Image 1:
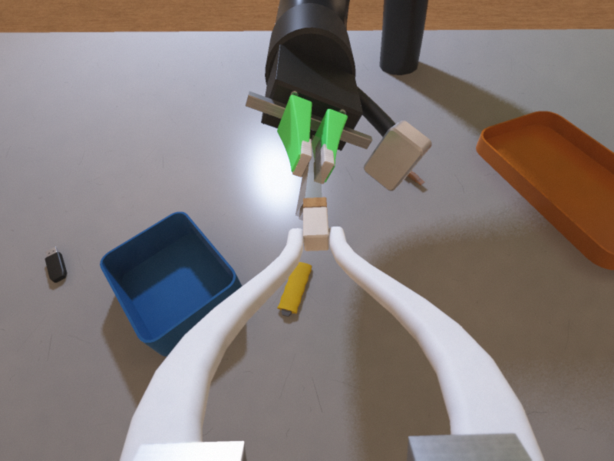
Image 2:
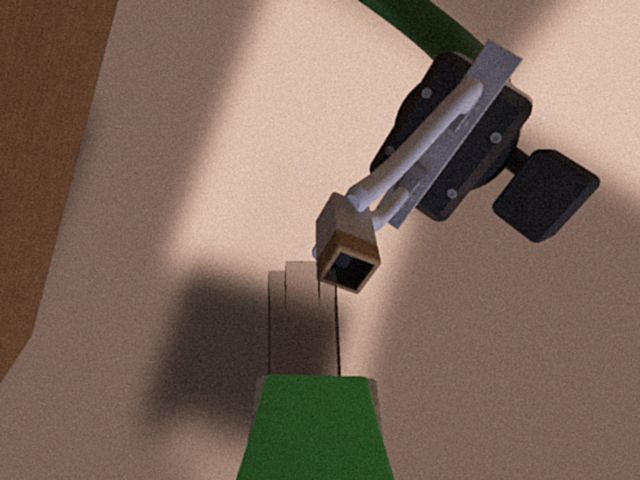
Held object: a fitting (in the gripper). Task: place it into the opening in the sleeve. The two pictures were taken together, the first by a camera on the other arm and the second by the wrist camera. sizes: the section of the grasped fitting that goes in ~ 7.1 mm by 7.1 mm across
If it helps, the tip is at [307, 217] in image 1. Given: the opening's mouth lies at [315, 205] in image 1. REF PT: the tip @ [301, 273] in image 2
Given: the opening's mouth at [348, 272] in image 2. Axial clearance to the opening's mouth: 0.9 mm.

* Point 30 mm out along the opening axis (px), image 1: [313, 165]
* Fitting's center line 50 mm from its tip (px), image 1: [312, 156]
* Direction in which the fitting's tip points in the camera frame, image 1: [-0.06, 0.77, -0.64]
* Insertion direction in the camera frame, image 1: [0.01, 0.77, -0.64]
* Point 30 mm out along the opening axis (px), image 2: [362, 391]
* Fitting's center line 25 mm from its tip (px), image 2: [304, 362]
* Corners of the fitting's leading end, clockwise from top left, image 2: [285, 260], [318, 260], [317, 285], [286, 286]
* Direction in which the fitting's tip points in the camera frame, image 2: [-0.04, -0.54, 0.84]
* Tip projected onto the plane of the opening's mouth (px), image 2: [301, 270]
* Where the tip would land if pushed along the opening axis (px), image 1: [307, 218]
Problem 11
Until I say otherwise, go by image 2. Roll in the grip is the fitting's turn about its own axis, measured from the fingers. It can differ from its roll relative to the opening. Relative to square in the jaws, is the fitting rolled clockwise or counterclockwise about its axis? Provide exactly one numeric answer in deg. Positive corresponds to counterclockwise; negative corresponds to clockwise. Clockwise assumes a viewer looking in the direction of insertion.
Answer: 0
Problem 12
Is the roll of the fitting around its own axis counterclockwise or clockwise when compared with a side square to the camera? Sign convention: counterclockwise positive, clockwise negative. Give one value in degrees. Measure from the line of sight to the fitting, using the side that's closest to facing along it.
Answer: -1
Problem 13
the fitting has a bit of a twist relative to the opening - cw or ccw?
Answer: ccw
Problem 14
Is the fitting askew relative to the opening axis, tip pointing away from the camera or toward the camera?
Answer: Away
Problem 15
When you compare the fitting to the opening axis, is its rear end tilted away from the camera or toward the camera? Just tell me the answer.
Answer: Toward
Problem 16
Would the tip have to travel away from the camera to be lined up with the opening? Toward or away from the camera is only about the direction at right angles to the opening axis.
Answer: Yes
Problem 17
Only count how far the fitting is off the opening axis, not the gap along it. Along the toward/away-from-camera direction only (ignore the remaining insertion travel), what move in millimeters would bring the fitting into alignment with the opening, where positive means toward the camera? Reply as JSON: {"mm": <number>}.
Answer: {"mm": -1.0}
